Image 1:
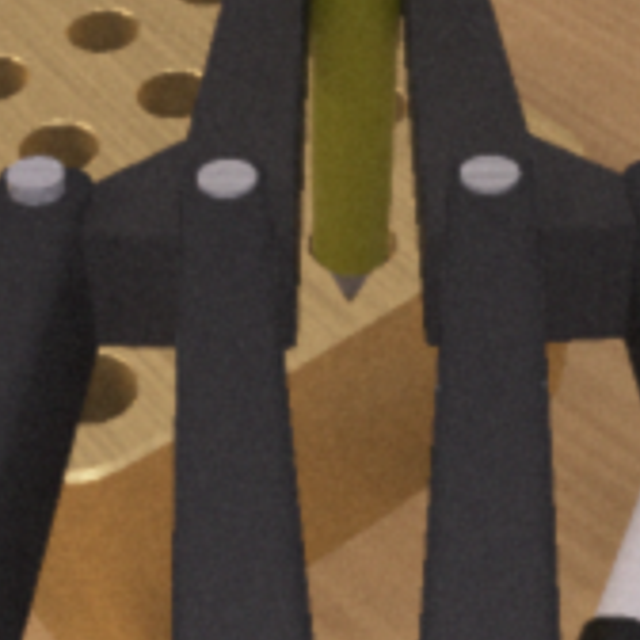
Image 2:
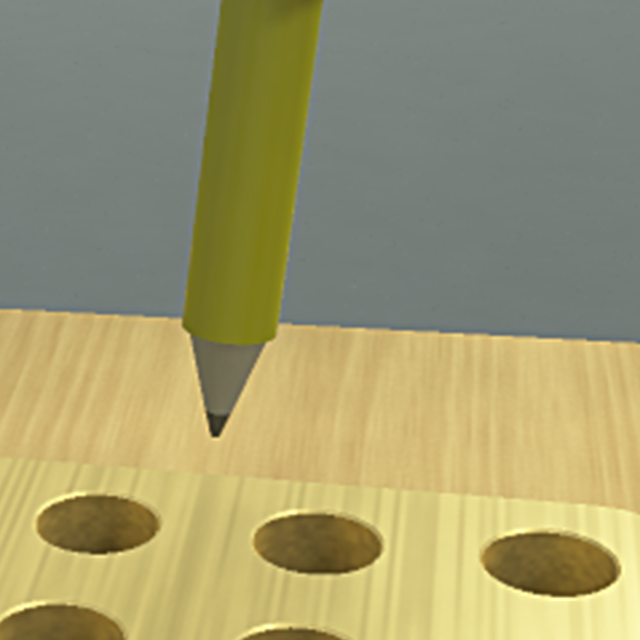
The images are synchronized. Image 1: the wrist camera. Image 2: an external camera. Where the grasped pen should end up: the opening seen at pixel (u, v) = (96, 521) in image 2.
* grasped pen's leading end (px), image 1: (349, 299)
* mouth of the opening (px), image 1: (351, 241)
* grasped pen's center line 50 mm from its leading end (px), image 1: (354, 46)
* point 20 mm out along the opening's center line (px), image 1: (351, 140)
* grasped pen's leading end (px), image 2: (215, 435)
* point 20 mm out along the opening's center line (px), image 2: (97, 351)
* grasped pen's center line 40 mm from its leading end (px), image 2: (262, 72)
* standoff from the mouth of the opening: 4.9 mm
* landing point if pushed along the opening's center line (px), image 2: (213, 475)
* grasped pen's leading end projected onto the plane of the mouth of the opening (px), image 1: (349, 322)
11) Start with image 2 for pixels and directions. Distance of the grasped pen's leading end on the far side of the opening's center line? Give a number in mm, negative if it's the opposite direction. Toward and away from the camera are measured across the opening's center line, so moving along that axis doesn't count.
10.8
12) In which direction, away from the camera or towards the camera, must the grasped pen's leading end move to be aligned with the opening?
towards
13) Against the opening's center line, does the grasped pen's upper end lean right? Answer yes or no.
yes
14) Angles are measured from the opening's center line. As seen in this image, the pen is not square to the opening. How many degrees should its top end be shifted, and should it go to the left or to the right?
5.4 degrees, to the left
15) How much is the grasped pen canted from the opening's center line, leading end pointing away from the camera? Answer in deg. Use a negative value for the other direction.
-6.0
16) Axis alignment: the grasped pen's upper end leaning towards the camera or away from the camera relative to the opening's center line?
away
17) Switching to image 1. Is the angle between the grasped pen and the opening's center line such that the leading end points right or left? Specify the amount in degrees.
left, 0.8°
